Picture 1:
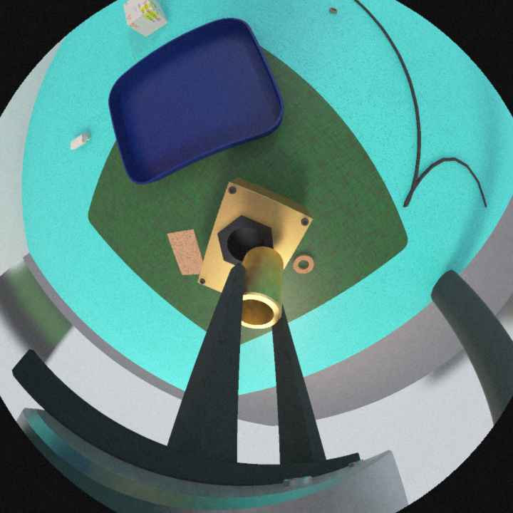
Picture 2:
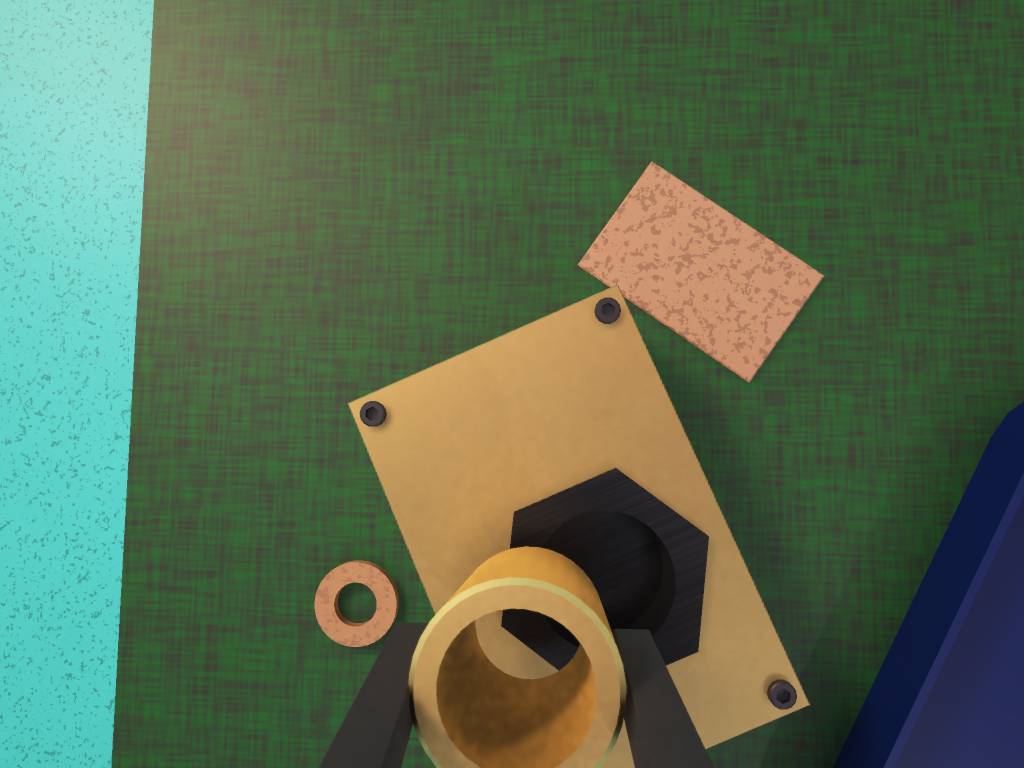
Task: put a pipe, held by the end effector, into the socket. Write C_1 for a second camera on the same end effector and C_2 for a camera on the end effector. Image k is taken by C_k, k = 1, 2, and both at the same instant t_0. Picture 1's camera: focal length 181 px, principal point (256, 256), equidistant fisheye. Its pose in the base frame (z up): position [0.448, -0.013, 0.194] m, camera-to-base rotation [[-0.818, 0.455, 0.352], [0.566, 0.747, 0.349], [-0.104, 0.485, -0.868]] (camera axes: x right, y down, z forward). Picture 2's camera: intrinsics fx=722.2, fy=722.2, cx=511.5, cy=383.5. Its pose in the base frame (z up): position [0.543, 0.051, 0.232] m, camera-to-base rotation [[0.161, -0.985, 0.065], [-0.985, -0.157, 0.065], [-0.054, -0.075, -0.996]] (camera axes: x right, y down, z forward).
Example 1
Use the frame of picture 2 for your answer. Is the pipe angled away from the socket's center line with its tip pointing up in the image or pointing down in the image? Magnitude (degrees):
Down, 3.2°
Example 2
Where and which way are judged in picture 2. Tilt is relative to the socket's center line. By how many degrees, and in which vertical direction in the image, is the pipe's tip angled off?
3.2° down
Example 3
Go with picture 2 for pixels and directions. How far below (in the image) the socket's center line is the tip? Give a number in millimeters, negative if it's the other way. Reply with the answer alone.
6.4
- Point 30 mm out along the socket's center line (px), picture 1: (239, 262)
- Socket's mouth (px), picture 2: (604, 581)
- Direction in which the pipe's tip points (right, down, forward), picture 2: [0.06, 0.13, 0.99]
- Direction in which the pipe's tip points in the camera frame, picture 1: [0.14, -0.52, 0.84]
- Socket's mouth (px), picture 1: (245, 245)
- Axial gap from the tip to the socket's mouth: 16.3 mm
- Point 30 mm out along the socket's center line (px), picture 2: (615, 609)
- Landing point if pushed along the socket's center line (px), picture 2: (531, 606)
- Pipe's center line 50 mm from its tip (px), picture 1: (254, 307)
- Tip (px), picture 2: (529, 622)
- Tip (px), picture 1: (263, 264)
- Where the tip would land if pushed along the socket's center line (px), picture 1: (264, 255)
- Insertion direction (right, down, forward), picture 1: [0.10, -0.48, 0.87]
